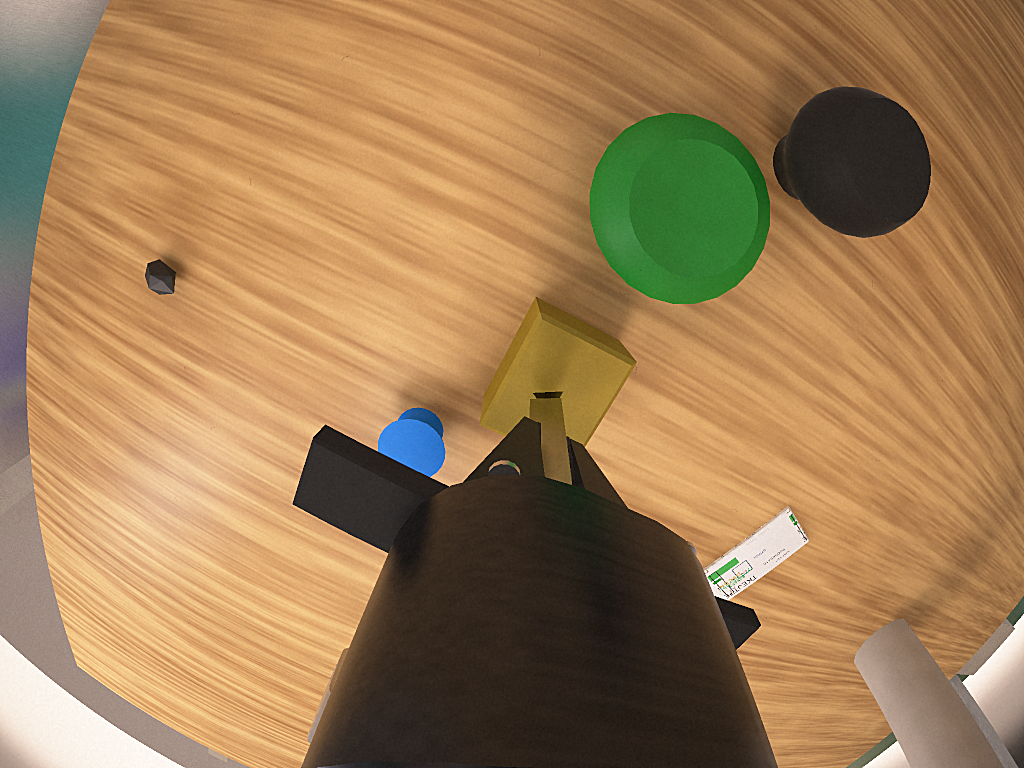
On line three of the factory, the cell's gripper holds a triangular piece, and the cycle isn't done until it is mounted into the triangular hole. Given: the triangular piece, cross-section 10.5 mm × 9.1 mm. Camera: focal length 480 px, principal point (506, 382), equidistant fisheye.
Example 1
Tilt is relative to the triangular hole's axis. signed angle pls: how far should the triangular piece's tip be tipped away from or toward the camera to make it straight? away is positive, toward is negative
-2°

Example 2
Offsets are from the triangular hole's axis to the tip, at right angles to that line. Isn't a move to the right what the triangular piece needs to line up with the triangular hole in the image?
Yes

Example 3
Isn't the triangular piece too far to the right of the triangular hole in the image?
No

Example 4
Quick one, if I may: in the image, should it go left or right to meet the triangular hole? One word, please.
right

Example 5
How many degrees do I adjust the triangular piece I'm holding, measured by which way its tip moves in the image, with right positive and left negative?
-2°

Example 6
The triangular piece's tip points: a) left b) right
b

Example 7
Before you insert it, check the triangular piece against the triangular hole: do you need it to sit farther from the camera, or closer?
Farther

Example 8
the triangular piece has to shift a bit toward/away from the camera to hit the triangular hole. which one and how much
away, 0.9 mm

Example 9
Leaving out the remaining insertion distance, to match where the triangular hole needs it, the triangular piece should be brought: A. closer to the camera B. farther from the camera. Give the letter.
B
